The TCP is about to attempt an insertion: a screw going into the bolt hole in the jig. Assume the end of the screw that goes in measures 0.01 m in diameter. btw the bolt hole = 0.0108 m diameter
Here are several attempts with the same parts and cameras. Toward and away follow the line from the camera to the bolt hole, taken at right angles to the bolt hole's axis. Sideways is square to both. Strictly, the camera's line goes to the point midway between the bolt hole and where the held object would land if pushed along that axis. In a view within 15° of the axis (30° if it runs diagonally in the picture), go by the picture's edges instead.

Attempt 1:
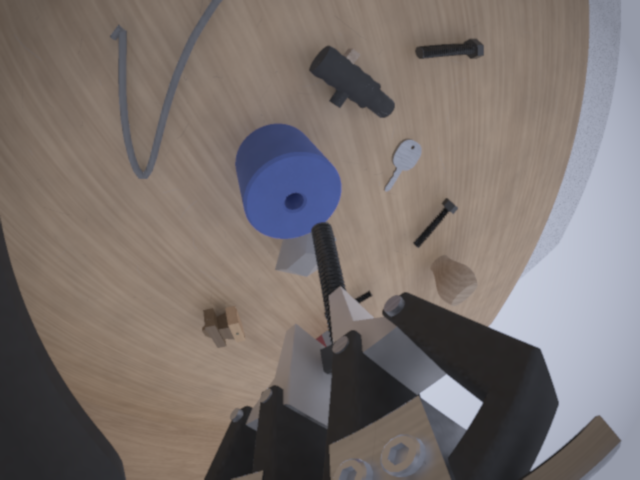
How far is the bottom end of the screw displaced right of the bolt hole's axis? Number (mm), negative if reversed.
5.5

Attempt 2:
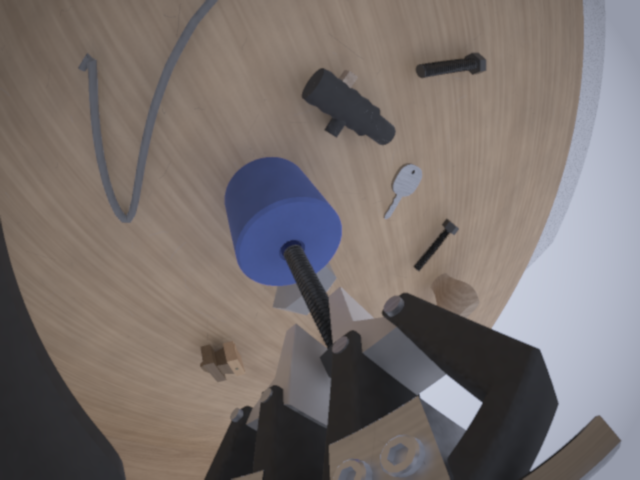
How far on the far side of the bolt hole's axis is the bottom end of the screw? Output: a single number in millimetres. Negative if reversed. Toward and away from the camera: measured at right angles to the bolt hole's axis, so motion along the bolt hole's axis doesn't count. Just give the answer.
0.0
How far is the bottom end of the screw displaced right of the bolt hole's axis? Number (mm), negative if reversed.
0.0

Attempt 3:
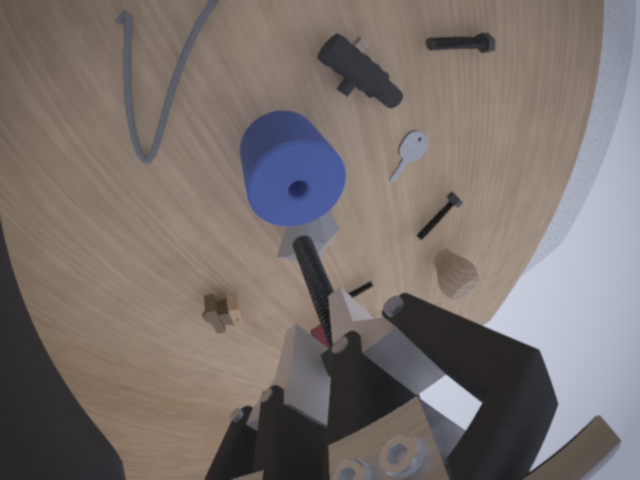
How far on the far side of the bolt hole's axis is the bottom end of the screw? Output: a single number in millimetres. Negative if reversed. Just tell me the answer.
7.8
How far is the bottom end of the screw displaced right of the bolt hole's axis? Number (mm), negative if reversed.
-8.4

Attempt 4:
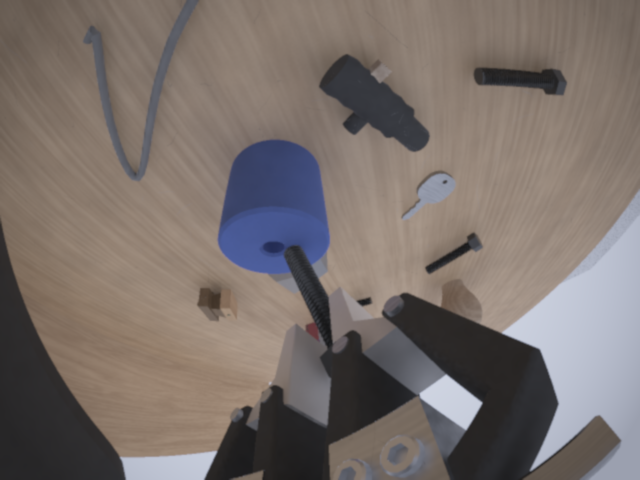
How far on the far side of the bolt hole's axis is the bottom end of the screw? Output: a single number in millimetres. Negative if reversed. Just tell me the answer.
0.1
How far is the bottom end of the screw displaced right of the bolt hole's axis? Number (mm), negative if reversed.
9.3

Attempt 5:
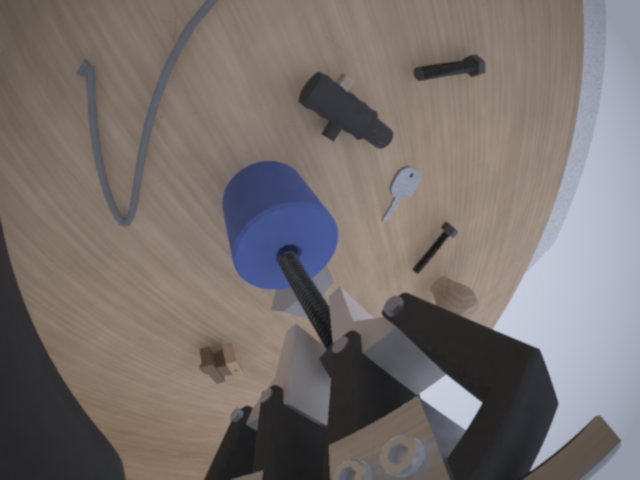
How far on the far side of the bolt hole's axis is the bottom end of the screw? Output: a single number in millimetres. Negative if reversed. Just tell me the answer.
1.0
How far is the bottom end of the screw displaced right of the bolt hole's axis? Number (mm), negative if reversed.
-1.6

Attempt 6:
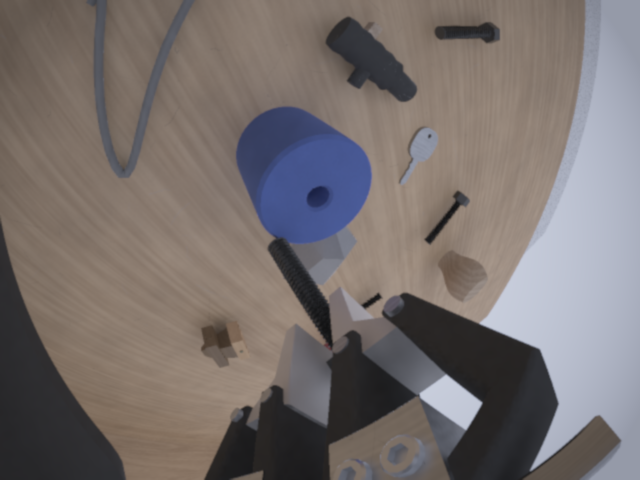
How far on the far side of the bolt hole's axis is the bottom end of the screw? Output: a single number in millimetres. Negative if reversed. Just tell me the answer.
8.9
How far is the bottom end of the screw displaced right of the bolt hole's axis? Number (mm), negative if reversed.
-26.1

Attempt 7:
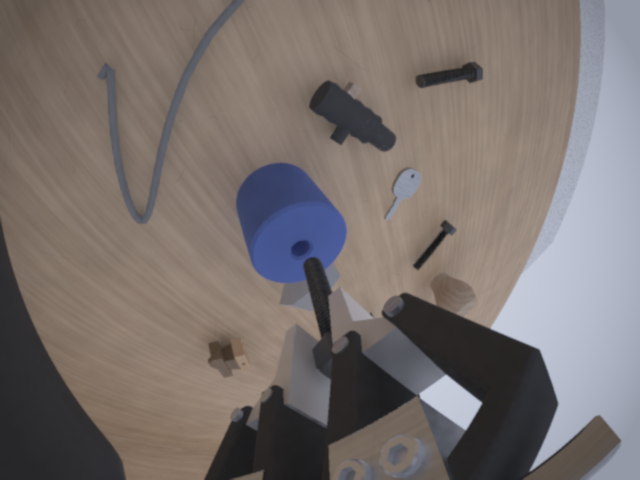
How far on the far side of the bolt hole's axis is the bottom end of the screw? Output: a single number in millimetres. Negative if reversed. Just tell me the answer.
3.3
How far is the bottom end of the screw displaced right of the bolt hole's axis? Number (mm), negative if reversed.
1.5

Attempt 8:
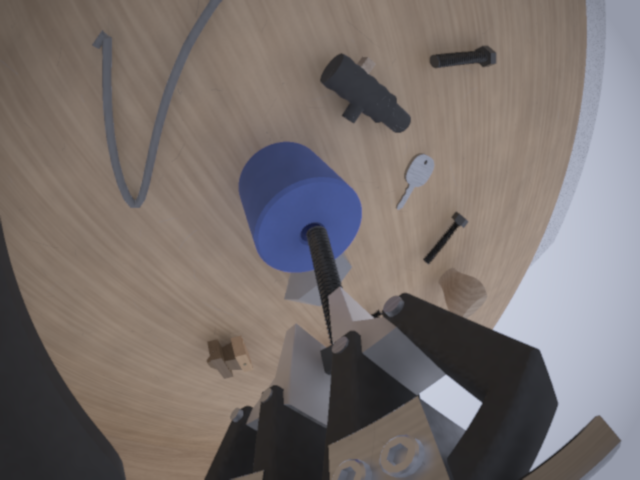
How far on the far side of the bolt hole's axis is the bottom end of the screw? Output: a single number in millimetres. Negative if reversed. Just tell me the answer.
-0.5
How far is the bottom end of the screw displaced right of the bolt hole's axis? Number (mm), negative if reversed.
2.1
